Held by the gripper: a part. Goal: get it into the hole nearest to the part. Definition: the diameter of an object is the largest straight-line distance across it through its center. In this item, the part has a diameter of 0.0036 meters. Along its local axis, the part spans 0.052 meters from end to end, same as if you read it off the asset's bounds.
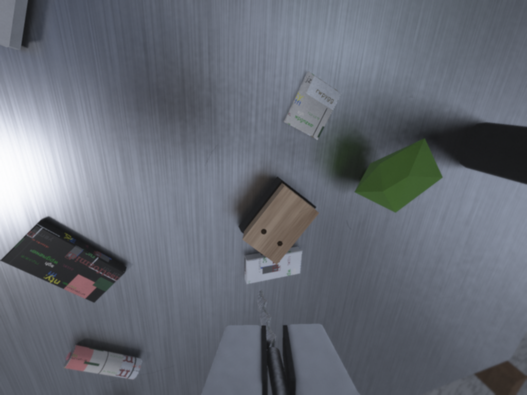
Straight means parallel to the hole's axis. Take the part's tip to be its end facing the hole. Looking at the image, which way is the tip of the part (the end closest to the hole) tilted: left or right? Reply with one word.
left
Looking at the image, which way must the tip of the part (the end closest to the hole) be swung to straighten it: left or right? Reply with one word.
right
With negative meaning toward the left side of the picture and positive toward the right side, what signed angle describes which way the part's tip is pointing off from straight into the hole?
-6°
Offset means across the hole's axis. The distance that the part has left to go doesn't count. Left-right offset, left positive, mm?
2.1 mm
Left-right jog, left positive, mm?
-2.1 mm
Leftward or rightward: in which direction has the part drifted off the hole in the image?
Leftward
